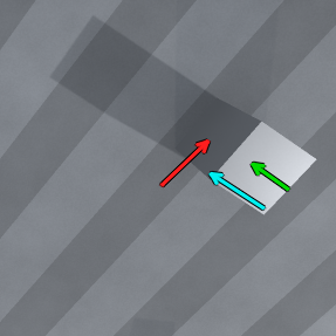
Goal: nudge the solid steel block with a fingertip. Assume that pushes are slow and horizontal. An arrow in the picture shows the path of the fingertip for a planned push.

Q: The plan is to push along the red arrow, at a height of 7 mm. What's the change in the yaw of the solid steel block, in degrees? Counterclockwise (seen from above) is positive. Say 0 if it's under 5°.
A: -40
